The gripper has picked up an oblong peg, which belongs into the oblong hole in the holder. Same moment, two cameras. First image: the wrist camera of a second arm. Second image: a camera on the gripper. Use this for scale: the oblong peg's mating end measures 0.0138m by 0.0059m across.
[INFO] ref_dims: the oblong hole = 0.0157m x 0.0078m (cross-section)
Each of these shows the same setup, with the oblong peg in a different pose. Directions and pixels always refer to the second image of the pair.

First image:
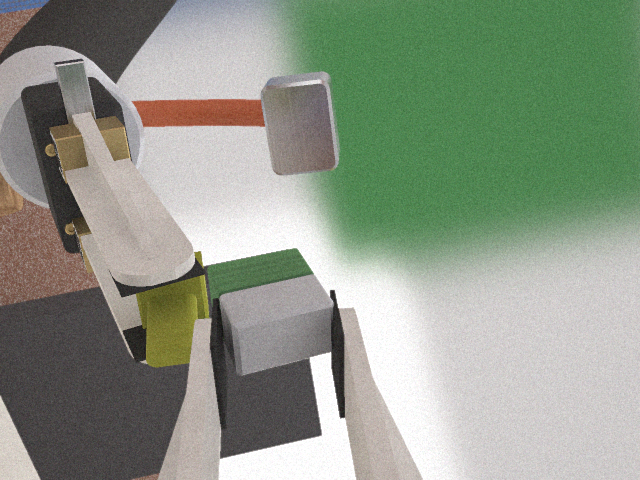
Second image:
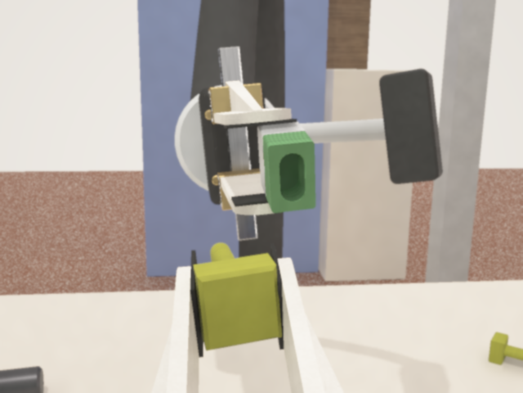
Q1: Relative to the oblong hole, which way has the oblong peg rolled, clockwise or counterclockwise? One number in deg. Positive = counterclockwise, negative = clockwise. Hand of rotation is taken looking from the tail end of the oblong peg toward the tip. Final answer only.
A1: -0.2

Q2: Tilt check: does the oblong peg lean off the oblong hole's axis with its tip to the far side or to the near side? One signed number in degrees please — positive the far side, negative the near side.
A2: 8.5

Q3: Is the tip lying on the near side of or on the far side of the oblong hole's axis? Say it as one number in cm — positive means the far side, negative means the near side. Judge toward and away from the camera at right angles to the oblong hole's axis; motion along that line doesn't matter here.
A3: 1.56

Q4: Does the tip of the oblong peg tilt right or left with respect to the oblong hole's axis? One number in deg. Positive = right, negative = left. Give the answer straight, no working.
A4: -6.9

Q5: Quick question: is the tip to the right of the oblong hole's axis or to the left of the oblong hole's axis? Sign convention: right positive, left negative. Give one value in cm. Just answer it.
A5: -2.85

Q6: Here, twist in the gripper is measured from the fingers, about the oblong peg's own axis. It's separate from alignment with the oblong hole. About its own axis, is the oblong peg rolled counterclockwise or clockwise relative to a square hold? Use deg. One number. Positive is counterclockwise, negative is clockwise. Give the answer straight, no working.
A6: 1.2
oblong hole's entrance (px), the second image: (292, 178)

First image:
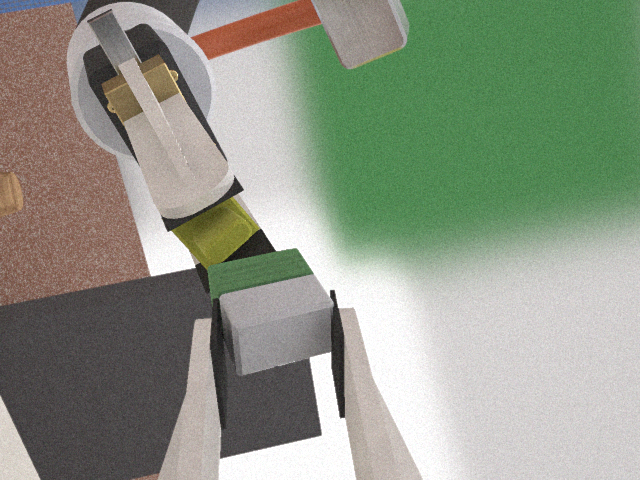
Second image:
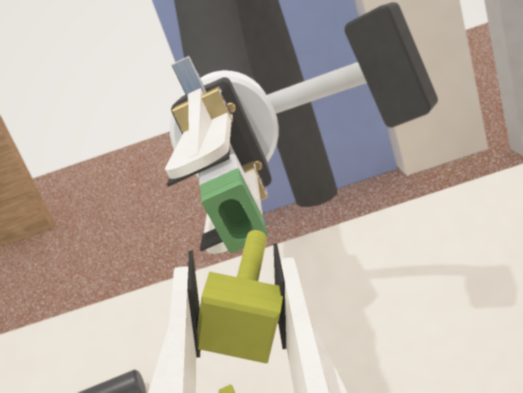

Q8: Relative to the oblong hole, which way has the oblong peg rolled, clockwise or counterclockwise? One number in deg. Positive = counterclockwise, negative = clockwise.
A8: -31.1

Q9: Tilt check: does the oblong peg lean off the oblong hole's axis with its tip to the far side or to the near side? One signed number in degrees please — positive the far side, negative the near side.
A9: -3.6

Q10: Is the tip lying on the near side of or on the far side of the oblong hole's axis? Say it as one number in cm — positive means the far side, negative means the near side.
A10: 0.17

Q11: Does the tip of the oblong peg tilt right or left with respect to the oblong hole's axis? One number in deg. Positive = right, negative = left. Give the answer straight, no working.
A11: 17.2

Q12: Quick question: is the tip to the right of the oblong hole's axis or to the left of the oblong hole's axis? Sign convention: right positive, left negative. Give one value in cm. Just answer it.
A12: 0.41

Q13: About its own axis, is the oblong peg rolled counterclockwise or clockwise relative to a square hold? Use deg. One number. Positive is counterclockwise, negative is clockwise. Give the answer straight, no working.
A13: -10.2
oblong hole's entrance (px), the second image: (235, 220)

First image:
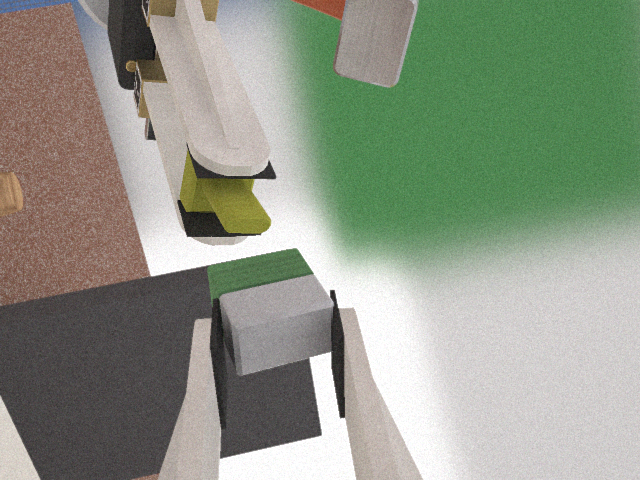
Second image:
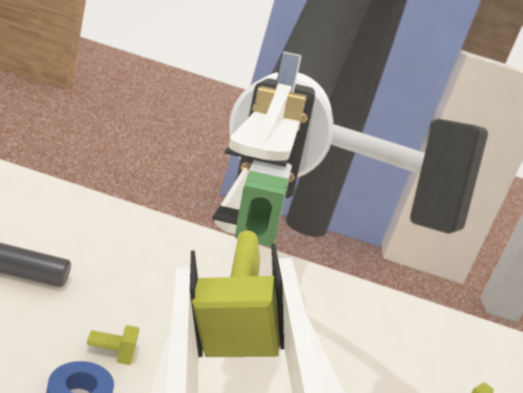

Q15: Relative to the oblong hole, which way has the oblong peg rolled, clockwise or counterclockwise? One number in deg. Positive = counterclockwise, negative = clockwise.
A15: 15.2

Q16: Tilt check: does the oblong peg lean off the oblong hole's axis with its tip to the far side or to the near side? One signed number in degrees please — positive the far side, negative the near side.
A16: -2.8

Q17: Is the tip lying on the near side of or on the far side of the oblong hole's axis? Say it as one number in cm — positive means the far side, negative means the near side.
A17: -0.55

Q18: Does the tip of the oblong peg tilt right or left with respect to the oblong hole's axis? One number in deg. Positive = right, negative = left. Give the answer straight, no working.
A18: -4.9

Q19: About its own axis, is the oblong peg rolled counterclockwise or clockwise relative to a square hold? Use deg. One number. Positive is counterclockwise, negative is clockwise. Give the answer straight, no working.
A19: 4.0
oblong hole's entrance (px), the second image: (258, 217)

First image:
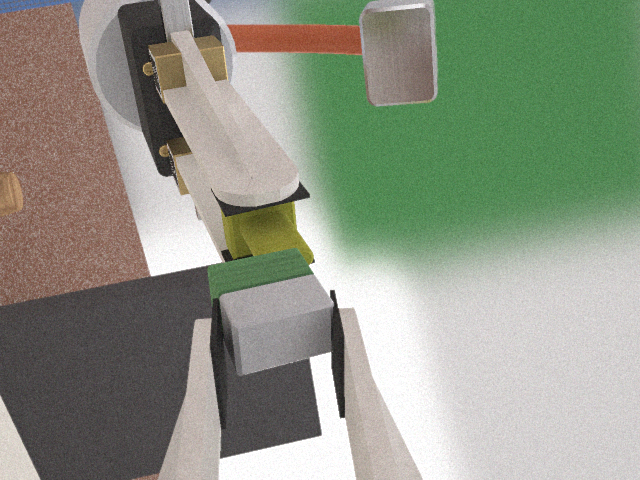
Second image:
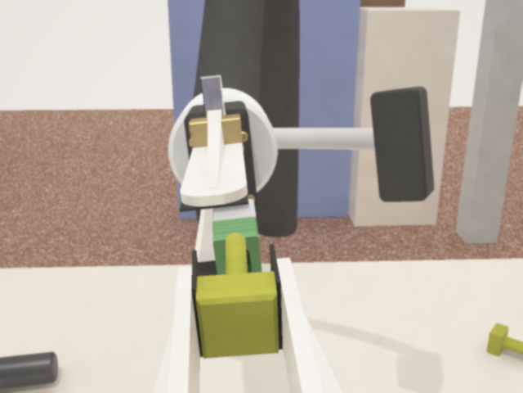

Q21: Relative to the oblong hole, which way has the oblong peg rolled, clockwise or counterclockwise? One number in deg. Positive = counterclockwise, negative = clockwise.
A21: -2.4

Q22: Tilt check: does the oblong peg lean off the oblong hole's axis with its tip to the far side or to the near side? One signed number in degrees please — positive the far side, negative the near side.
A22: 0.3

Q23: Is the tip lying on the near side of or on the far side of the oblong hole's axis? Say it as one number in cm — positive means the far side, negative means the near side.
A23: -0.98

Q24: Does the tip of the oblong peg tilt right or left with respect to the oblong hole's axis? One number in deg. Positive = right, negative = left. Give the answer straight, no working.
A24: 1.2

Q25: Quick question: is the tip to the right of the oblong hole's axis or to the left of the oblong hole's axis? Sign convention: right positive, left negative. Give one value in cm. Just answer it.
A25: -0.05

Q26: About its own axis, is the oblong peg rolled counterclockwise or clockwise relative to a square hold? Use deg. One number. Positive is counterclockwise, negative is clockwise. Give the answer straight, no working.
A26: 0.0
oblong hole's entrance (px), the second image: (239, 267)

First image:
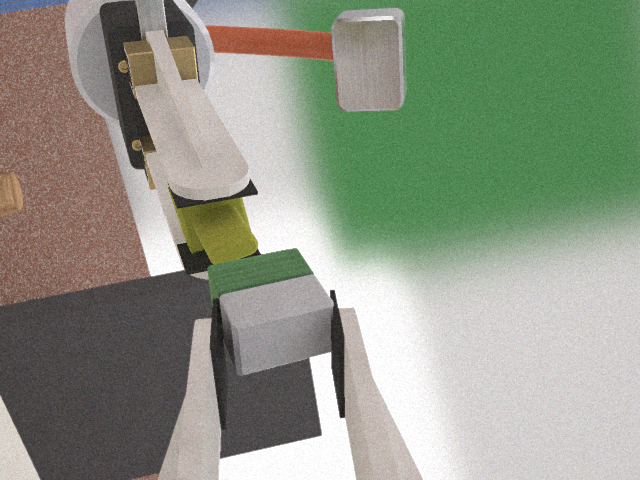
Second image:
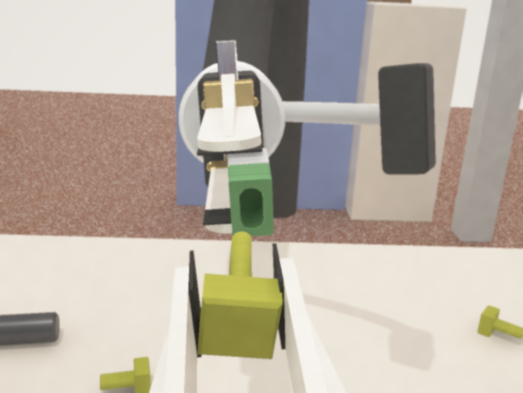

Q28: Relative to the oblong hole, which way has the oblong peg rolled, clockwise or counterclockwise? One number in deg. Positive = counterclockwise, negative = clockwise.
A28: -8.8

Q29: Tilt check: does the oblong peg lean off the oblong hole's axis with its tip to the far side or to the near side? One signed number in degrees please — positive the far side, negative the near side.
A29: -1.1

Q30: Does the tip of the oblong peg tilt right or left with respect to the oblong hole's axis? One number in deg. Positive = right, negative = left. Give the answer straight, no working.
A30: 2.6

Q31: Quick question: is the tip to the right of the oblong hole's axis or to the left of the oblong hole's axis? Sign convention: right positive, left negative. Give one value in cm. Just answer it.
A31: -0.44

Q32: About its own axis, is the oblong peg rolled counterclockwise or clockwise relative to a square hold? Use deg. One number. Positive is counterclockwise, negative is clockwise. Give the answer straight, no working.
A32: -8.7
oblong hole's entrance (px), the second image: (251, 208)

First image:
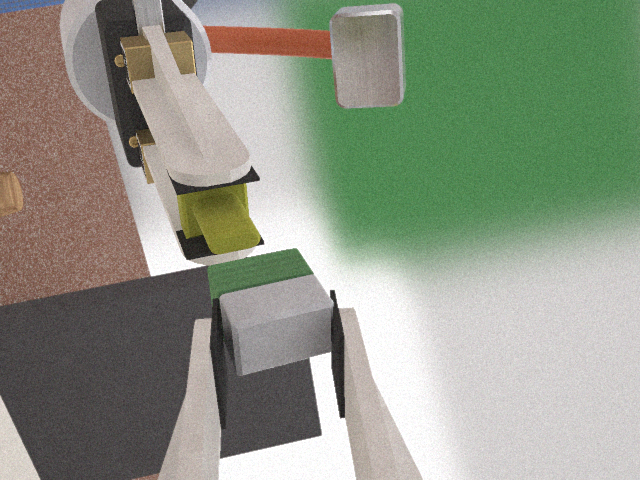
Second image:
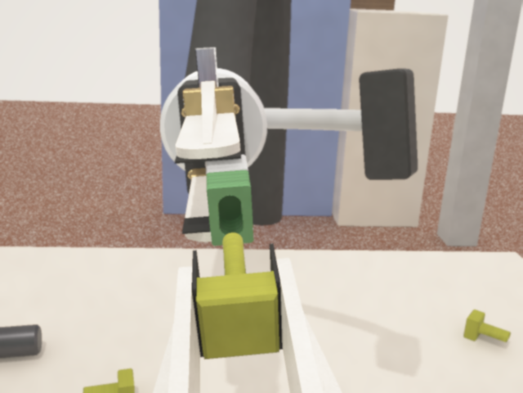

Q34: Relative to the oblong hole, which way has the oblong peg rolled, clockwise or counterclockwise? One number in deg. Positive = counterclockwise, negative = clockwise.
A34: 0.0

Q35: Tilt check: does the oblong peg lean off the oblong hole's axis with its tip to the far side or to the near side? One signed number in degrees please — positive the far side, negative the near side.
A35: 0.0

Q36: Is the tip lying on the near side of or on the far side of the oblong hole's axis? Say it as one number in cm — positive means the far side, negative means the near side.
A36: 0.00

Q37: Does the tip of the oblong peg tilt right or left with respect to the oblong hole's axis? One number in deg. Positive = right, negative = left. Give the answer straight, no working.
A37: 0.0

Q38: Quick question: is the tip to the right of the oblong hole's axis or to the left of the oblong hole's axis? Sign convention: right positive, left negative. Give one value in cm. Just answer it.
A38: 0.00

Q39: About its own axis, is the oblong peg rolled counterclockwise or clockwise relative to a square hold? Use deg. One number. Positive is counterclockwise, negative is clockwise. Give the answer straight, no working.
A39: 0.0
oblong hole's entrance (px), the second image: (230, 216)
